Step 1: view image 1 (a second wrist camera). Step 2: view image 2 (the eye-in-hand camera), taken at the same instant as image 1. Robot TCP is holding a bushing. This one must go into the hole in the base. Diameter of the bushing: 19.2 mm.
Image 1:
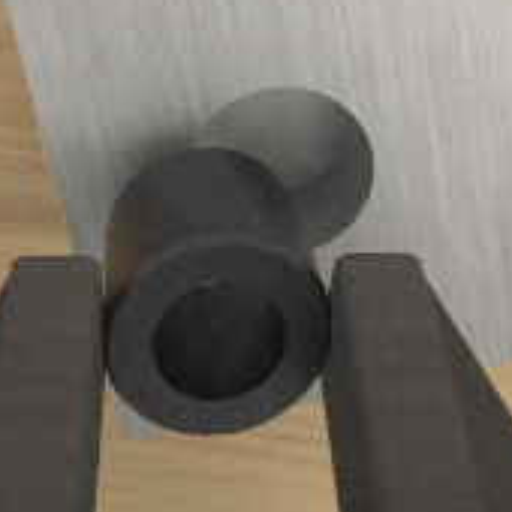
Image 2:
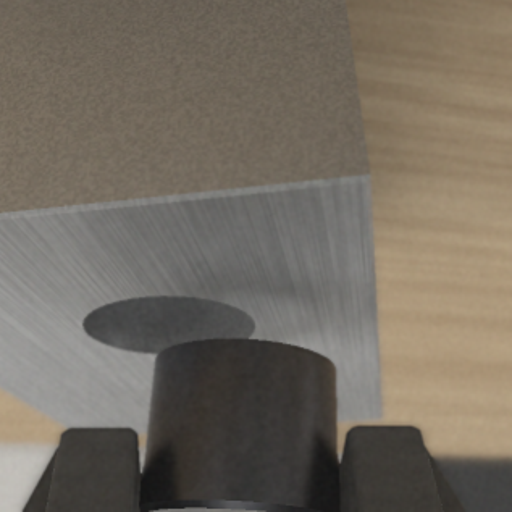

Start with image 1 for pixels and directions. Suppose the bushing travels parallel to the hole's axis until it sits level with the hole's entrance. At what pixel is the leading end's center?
(201, 204)

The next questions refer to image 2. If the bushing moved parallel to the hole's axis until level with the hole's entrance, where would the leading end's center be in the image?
(244, 317)

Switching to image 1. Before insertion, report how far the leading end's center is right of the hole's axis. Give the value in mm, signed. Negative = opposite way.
-8.8

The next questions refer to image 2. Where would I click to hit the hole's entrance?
(169, 328)

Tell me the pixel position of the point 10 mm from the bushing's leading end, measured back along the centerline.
(240, 471)

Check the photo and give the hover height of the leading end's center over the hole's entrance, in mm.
5.5 mm

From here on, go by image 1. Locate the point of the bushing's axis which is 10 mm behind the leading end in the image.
(214, 306)

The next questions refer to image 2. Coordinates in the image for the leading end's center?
(245, 368)

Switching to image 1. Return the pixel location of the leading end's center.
(203, 236)

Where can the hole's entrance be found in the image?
(281, 173)

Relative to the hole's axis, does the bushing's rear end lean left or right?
Right

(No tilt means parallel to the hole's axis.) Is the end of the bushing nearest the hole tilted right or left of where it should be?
left

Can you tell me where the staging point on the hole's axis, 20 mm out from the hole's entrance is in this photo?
(312, 305)

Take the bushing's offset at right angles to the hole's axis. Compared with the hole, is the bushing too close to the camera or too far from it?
Too far

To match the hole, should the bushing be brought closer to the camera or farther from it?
Closer

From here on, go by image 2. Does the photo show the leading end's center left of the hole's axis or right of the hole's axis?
Right

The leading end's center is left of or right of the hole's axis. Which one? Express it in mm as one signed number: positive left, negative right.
-8.3

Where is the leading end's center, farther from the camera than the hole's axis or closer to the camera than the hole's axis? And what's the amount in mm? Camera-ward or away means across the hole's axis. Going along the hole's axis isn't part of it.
Closer, 3.5 mm

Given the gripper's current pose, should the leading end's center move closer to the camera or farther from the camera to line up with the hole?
Farther
